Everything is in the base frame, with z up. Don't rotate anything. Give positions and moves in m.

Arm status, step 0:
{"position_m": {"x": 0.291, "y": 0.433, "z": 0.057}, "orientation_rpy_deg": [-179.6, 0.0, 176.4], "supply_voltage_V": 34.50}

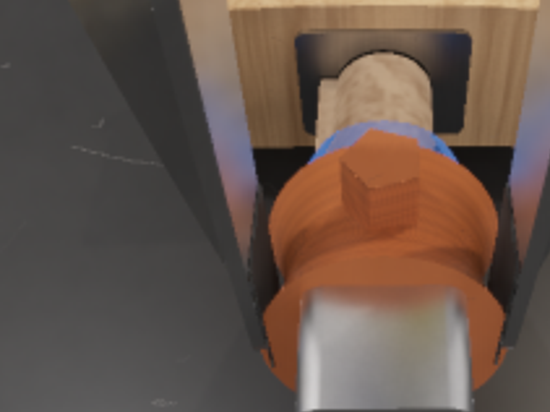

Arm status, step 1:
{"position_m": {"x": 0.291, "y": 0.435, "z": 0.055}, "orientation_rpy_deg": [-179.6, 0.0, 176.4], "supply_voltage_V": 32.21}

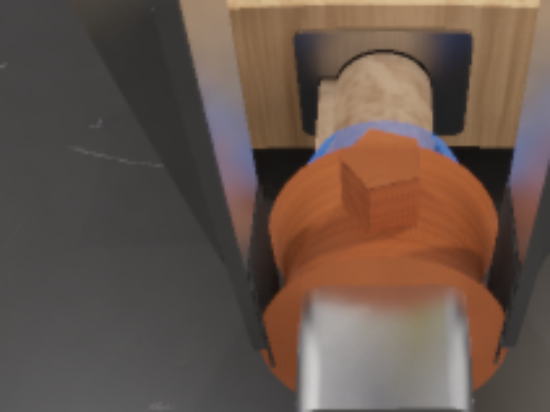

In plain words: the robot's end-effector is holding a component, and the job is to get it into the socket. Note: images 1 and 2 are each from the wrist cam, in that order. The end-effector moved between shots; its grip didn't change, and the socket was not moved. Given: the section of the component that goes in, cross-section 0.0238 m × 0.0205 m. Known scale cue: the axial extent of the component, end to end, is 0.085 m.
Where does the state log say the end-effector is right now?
{"x": 0.291, "y": 0.435, "z": 0.055}
